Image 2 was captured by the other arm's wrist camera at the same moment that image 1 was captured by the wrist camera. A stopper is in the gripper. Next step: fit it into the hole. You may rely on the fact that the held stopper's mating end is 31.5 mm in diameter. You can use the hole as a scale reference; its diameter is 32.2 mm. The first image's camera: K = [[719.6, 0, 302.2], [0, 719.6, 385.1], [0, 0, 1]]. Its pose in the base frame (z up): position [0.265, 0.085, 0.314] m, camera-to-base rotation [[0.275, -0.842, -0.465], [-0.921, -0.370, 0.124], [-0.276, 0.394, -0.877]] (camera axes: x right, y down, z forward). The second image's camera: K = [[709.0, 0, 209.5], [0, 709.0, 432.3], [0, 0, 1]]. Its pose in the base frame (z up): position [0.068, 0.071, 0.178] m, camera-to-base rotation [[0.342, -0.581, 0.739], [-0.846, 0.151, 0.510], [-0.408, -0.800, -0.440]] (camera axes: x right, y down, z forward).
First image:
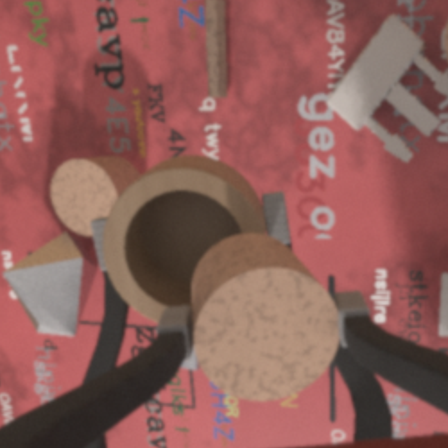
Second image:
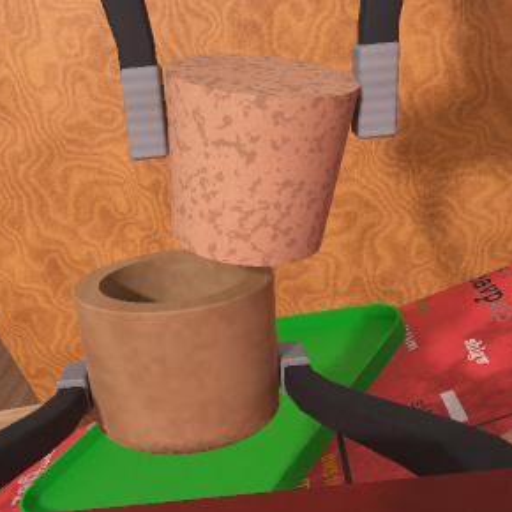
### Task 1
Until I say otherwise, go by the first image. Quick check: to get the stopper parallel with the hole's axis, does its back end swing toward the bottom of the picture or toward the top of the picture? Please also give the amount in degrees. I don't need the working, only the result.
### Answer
7° up
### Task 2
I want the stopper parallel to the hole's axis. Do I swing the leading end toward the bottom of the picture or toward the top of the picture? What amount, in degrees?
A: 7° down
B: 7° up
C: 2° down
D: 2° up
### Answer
A
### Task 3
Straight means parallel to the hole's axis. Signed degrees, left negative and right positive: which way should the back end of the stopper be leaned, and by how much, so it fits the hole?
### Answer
-9°
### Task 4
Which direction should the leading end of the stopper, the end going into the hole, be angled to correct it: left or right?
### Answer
right
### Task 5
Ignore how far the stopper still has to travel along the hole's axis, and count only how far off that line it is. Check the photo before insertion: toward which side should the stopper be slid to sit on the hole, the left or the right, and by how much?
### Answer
The left, 17 mm
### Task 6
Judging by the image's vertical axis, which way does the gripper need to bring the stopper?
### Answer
Up
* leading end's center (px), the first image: [249, 288]
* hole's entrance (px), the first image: [185, 252]
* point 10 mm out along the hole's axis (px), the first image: [181, 261]
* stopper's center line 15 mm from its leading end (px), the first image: [258, 312]
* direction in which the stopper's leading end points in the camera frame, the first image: [-0.22, -0.50, 0.84]
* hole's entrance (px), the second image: [173, 276]
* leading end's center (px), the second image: [246, 234]
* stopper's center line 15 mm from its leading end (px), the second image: [254, 155]
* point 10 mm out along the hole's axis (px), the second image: [167, 230]
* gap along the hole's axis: 10 mm
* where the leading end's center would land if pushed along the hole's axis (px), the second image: [249, 283]
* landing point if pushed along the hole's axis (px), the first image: [249, 278]
